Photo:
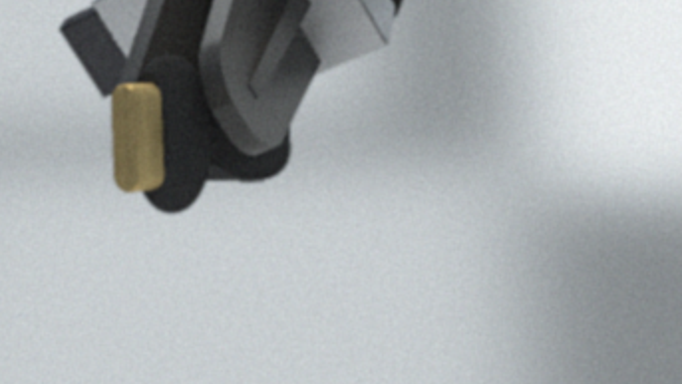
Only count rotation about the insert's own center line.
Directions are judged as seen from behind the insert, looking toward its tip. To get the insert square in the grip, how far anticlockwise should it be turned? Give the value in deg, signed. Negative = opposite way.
-19
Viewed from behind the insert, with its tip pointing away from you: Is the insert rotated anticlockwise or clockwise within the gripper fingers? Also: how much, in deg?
19° anticlockwise
